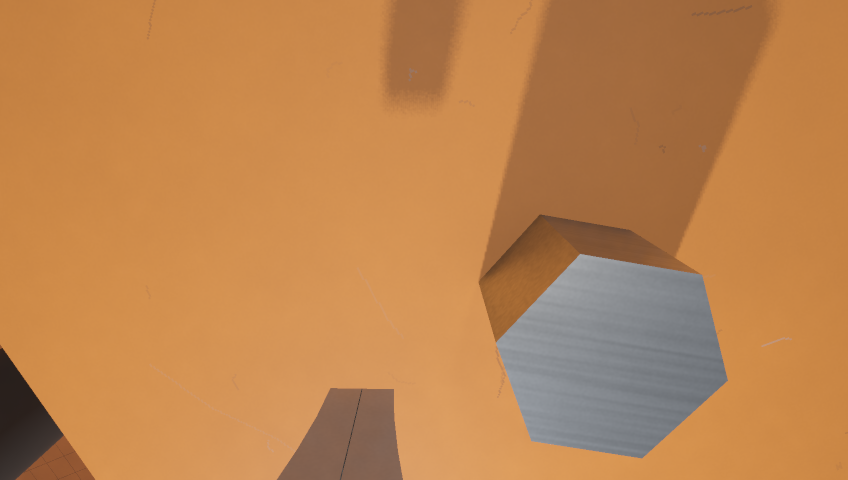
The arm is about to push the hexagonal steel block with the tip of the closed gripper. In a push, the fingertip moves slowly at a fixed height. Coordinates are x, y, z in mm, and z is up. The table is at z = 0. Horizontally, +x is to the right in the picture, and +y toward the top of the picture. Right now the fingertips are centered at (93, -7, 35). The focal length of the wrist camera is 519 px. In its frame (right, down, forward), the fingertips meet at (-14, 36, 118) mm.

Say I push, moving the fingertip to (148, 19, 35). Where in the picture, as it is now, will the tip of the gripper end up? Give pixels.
(618, 293)

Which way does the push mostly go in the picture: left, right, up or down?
right

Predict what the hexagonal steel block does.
It slides, and turns clockwise by about 45° (seen from above).
